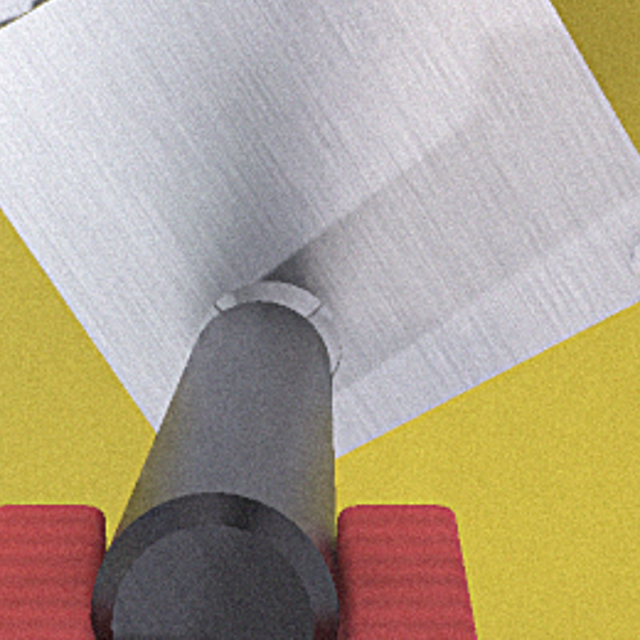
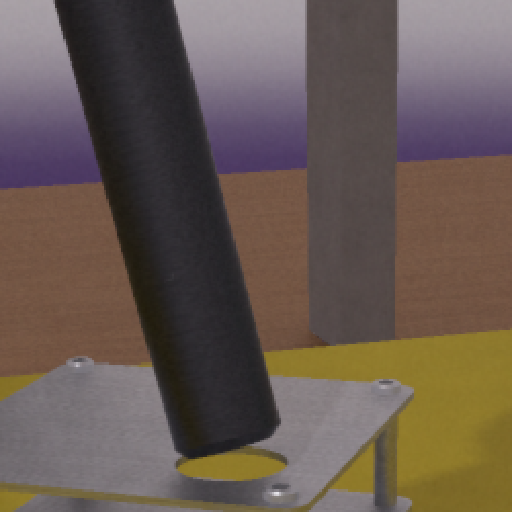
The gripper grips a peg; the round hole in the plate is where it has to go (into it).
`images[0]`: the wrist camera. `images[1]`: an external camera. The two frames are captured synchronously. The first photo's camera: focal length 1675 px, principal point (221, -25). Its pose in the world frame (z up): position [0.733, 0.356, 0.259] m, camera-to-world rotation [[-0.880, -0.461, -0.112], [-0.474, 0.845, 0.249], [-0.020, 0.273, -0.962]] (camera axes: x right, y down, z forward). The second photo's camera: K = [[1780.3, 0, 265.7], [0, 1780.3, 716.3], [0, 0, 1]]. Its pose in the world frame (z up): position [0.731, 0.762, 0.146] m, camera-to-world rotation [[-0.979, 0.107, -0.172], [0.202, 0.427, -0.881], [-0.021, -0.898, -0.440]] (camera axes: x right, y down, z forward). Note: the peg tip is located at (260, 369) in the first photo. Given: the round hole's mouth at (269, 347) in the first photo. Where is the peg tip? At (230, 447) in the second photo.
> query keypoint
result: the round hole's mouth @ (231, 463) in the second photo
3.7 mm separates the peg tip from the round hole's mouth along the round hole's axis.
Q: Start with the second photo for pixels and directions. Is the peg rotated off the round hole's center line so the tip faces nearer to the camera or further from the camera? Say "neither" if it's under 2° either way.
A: Nearer
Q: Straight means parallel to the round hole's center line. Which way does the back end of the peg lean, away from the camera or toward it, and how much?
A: Away from the camera, 13 degrees.
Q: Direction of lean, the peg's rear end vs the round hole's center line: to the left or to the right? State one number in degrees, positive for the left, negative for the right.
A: 13
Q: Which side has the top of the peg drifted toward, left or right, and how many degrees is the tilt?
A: Left, 13°
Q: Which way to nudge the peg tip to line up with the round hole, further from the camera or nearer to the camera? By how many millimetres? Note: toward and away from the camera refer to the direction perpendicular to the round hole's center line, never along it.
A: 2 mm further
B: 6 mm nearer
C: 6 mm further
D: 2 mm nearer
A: A
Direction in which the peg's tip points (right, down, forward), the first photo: [0.06, 0.04, 1.00]
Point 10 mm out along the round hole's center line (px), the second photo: (229, 409)
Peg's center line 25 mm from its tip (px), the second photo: (194, 308)
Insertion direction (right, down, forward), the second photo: [0.02, 0.90, 0.44]
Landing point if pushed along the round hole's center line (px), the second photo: (231, 466)
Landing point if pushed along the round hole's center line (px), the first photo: (260, 356)
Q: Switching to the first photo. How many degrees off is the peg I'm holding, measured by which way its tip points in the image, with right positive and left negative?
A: 2°
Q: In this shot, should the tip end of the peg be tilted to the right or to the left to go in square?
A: It should be tilted to the left.
